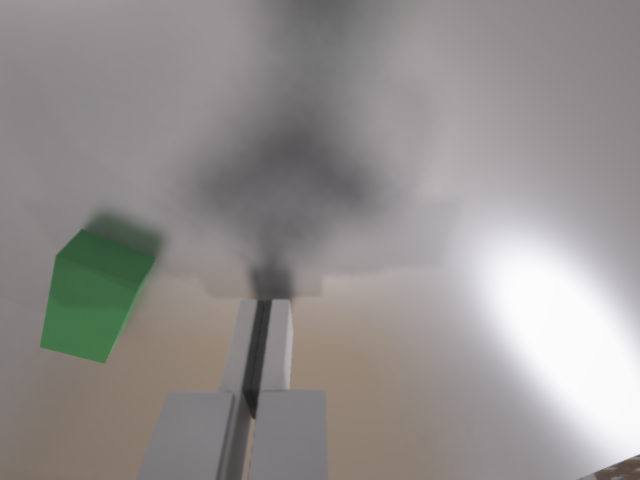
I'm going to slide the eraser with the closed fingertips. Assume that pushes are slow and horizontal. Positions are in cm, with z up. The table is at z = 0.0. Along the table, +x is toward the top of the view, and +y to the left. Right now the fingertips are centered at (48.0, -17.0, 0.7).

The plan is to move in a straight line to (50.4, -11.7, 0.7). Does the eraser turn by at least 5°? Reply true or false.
true

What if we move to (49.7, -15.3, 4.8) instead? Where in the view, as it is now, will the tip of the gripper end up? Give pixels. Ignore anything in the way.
(153, 432)
